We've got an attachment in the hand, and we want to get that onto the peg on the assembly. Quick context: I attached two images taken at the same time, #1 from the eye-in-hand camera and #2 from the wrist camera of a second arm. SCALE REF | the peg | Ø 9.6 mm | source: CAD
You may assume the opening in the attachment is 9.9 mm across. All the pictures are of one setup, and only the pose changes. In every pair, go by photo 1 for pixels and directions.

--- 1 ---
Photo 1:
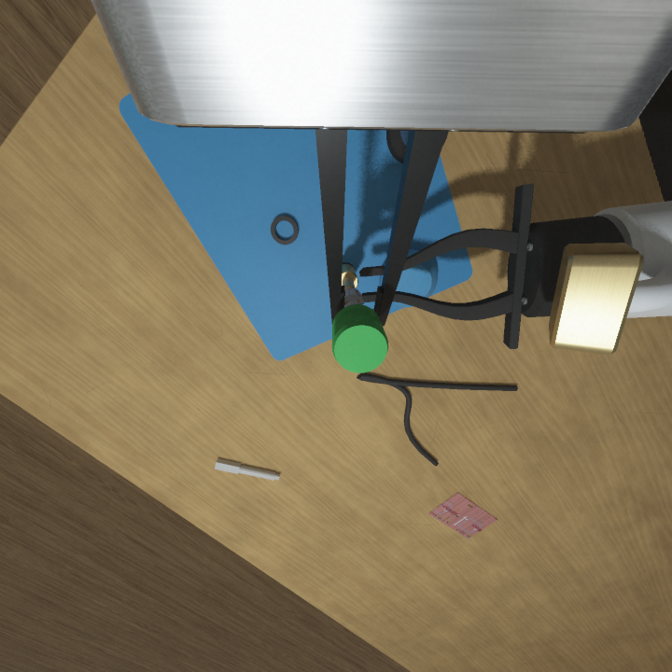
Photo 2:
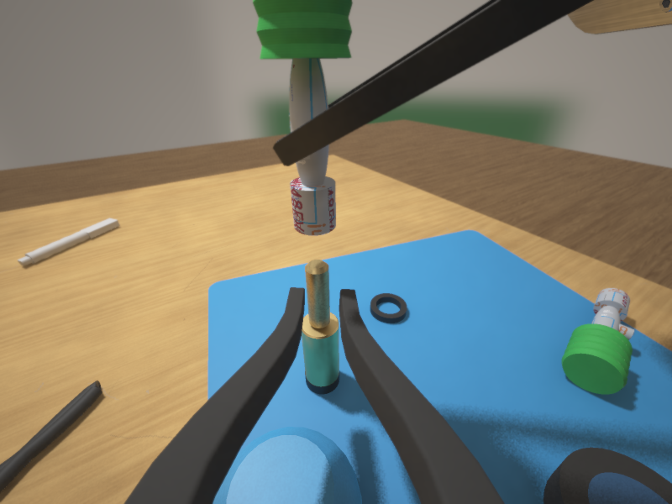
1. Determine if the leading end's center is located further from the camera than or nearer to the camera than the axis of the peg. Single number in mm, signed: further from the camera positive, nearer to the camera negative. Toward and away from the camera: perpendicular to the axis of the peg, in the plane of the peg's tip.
-0.2
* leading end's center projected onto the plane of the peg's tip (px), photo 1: x=349, y=292

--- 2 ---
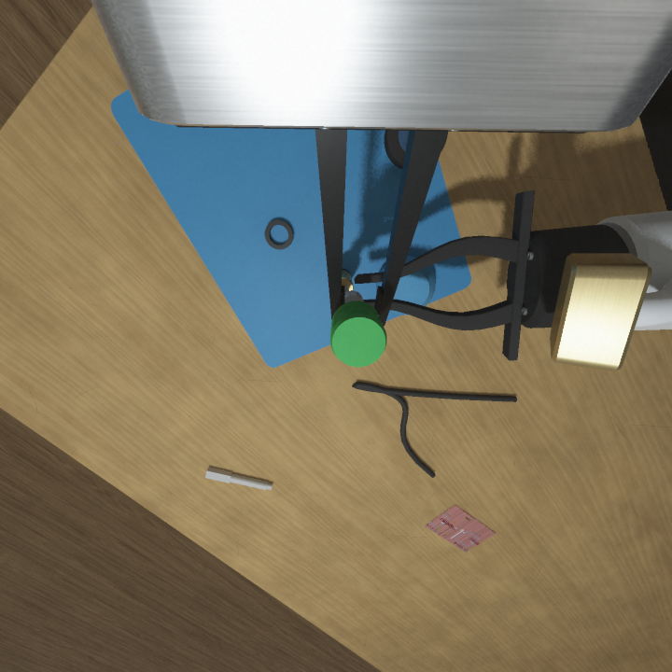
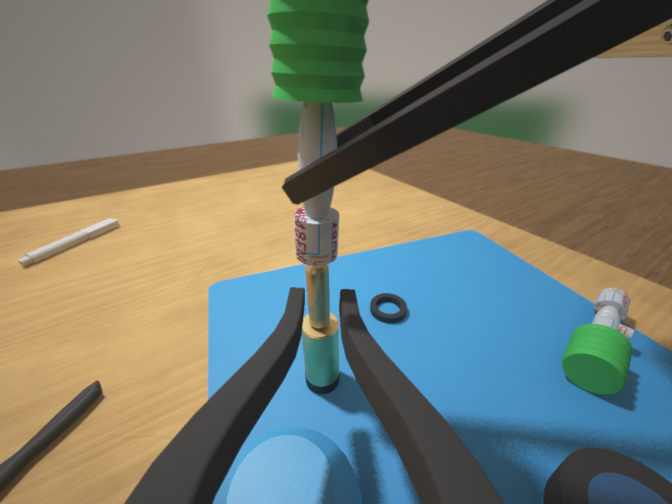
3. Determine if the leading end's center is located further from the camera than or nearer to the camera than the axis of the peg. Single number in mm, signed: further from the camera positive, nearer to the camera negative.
-0.2
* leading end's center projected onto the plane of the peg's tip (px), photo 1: x=351, y=298

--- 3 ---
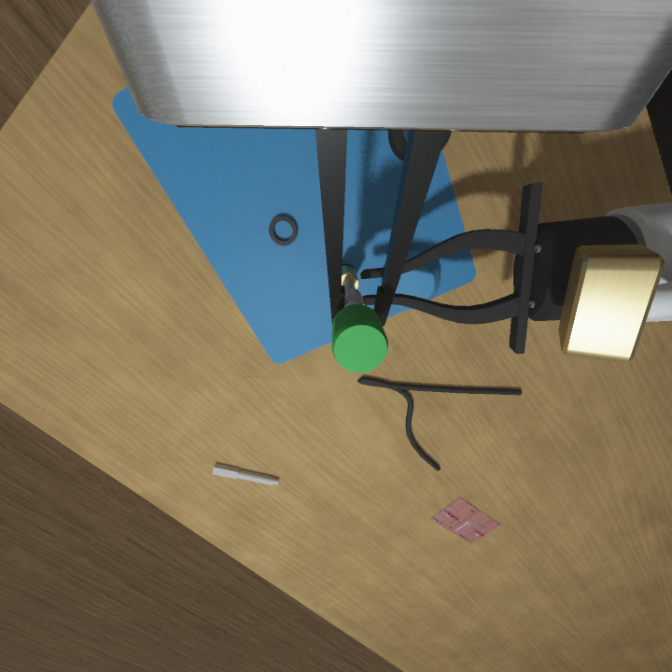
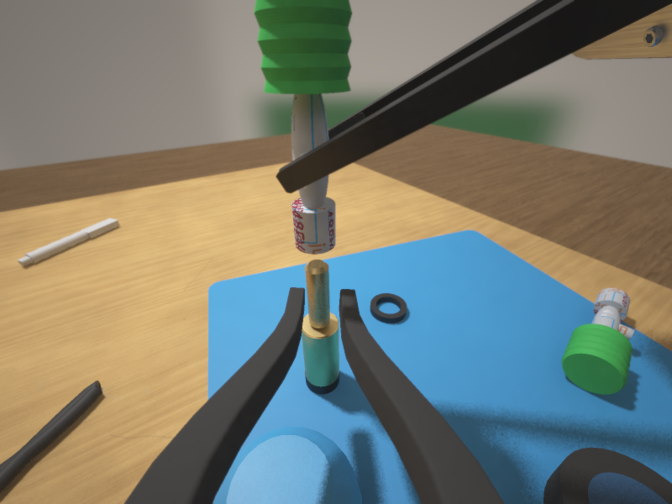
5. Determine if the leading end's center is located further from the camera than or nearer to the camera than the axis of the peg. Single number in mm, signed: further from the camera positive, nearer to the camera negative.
0.0
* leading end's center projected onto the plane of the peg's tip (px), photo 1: x=350, y=295

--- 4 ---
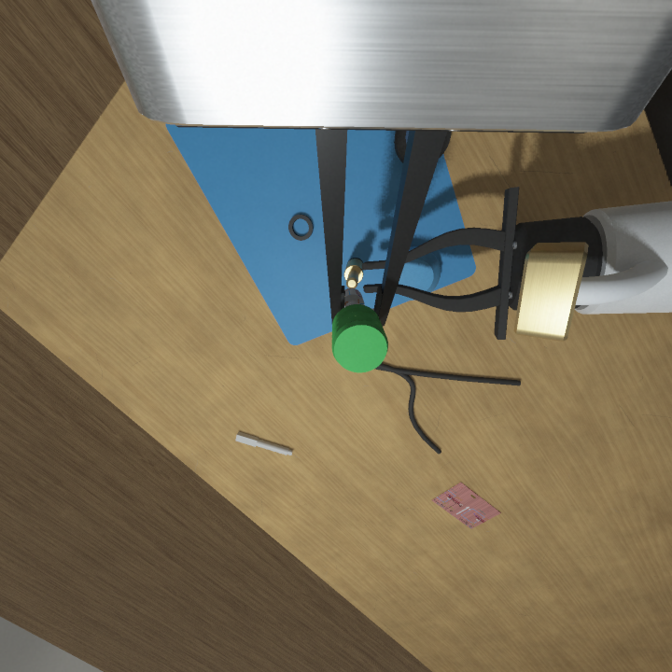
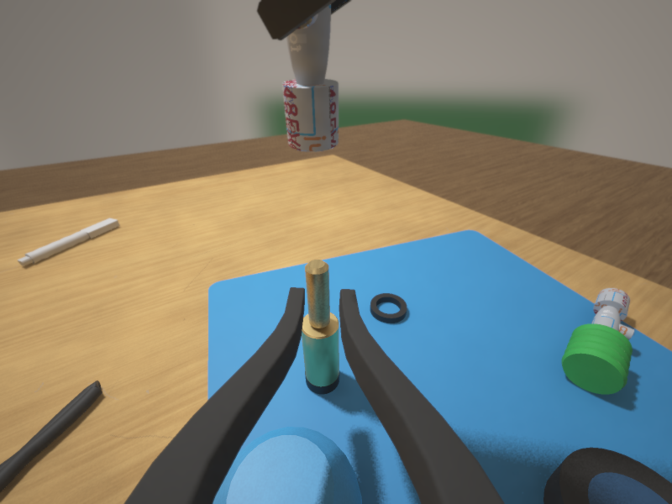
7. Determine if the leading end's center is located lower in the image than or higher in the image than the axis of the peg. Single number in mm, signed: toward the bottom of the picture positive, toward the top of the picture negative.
-1.2
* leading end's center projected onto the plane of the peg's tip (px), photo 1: x=353, y=282
